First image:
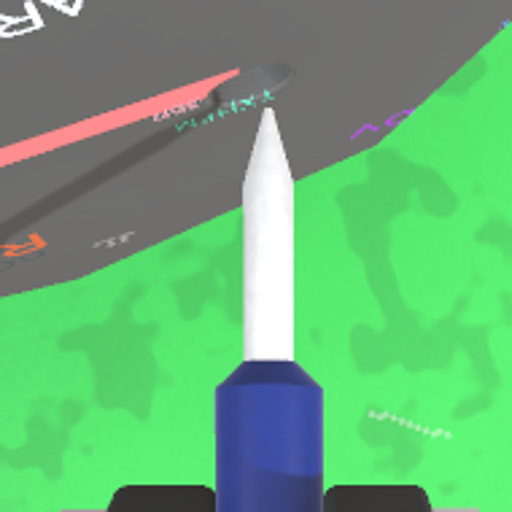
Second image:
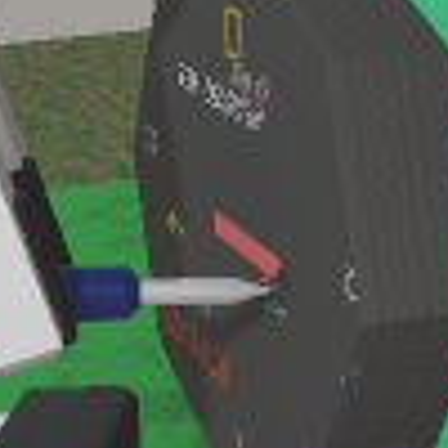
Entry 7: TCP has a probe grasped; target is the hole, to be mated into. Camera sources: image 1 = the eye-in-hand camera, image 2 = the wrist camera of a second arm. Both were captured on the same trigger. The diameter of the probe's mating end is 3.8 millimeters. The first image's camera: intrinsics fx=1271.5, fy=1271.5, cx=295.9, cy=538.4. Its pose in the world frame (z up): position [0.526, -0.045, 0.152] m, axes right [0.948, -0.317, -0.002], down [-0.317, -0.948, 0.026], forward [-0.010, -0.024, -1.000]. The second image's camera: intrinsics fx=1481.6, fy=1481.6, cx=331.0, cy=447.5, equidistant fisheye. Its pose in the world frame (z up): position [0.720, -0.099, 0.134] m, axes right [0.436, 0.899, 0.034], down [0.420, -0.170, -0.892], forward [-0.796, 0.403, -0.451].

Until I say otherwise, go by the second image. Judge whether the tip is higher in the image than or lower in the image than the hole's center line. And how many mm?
0.5 mm higher

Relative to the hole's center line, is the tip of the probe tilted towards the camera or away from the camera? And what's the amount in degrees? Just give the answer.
17.0° towards

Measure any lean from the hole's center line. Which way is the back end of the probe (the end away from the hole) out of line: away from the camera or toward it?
Away from the camera

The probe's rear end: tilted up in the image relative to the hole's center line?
yes

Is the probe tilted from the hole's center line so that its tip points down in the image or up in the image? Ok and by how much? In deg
7.0° down

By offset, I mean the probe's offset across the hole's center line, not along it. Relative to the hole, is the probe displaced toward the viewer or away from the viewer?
Toward the viewer

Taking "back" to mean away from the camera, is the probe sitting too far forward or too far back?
too far forward
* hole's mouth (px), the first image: (251, 86)
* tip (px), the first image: (268, 108)
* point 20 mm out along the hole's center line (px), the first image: (335, 339)
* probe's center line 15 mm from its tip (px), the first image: (268, 310)
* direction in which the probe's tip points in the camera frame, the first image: [0.00, -1.00, -0.03]
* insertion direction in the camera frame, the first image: [-0.32, -0.95, -0.02]
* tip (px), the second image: (269, 290)
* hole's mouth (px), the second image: (281, 291)
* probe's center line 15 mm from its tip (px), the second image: (167, 292)
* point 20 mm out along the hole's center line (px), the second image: (154, 309)
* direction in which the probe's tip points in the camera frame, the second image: [0.99, -0.03, 0.13]
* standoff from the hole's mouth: 2.2 mm
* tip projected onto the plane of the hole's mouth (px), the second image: (283, 288)
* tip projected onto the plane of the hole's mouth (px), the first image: (258, 80)

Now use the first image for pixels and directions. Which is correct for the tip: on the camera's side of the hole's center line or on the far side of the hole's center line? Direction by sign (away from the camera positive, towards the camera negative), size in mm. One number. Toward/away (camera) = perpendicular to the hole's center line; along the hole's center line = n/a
-0.7
